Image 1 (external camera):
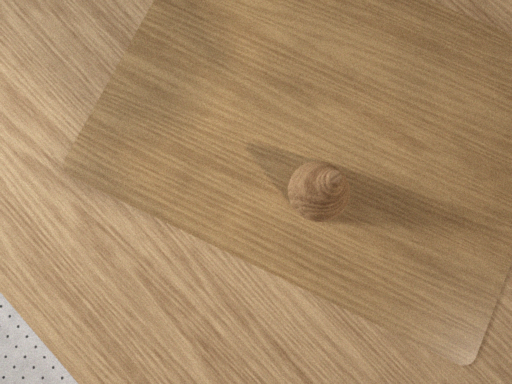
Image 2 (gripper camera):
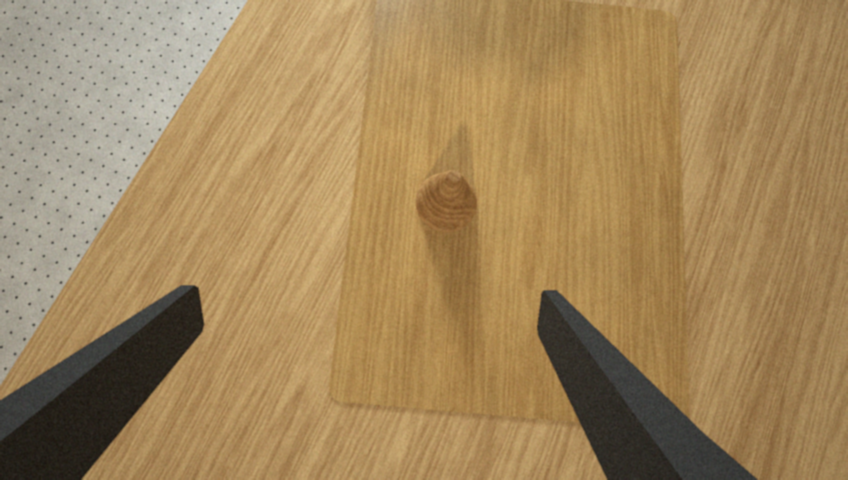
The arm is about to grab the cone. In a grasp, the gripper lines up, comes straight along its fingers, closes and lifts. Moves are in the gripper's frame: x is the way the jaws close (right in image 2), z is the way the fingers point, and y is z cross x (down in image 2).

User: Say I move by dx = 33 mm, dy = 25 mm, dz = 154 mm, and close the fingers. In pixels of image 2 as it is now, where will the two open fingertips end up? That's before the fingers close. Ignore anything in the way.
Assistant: (374, 226) and (519, 229)

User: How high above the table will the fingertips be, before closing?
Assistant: 18 mm

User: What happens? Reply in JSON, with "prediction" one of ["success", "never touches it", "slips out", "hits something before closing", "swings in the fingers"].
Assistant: {"prediction": "never touches it"}
